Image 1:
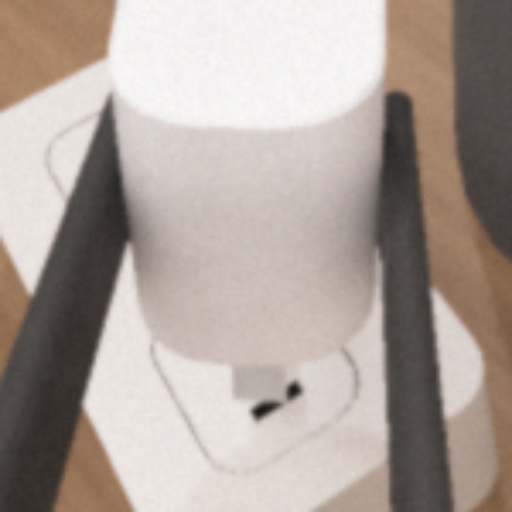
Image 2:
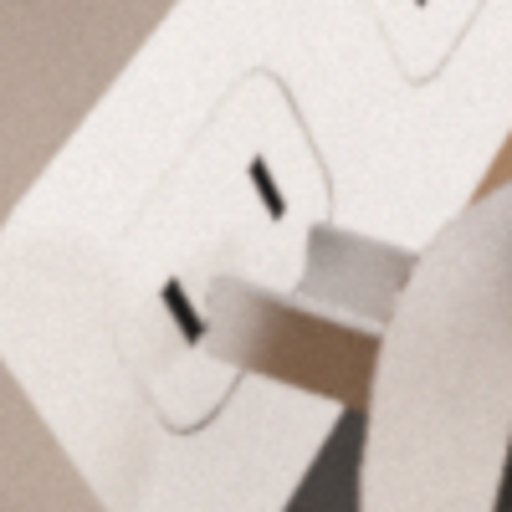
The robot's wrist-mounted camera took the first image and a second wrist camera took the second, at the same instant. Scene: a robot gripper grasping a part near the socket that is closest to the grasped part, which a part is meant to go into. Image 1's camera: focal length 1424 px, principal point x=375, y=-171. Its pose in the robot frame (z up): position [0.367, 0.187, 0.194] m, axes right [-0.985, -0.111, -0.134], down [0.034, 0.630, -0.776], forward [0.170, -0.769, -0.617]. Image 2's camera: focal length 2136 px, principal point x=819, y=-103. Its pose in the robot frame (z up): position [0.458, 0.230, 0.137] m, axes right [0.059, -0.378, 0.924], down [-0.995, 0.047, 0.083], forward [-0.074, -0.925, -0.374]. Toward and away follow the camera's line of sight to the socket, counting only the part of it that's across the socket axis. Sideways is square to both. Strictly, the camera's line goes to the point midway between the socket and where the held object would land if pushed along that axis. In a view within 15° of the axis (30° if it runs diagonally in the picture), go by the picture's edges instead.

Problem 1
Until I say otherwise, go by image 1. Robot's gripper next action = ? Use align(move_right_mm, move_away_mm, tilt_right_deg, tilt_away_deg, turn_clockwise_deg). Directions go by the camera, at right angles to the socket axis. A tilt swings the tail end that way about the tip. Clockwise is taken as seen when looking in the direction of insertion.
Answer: align(-1.6, 1.4, -9, 2, -31)
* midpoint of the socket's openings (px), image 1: x=252, y=362
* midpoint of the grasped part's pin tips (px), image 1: x=262, y=350
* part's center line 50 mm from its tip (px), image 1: x=252, y=66
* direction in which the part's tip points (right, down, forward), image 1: [-0.03, 0.80, 0.60]
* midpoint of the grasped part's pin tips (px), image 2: x=259, y=283
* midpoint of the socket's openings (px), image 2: x=226, y=248
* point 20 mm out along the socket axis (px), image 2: x=444, y=287
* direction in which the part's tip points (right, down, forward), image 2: [-0.92, -0.23, 0.31]
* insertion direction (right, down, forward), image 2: [-0.92, -0.08, 0.37]
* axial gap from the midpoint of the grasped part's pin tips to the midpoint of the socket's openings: 3.7 mm
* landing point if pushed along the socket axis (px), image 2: x=220, y=276
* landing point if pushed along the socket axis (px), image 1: x=268, y=366
